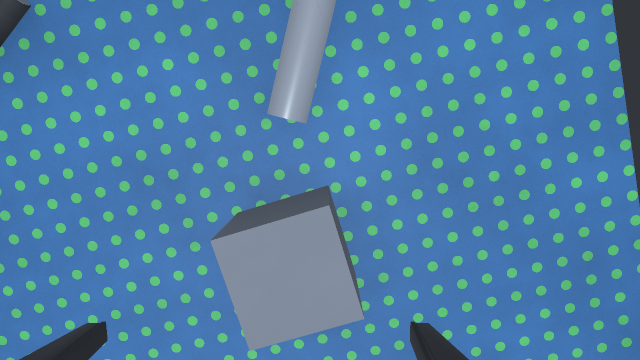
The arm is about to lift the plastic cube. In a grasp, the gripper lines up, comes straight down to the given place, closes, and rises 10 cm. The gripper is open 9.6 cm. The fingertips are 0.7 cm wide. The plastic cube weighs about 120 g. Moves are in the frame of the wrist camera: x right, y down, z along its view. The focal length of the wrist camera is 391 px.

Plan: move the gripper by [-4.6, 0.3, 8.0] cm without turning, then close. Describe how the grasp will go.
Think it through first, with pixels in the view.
Open fingertips: [102, 278] and [285, 278]
Their height above the table: 1.1 cm
Way in: a finger hits the plastic cube at [278, 321].
Answer: A finger hits the plastic cube on the way in.

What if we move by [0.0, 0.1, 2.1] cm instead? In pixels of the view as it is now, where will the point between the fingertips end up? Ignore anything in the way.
[266, 312]
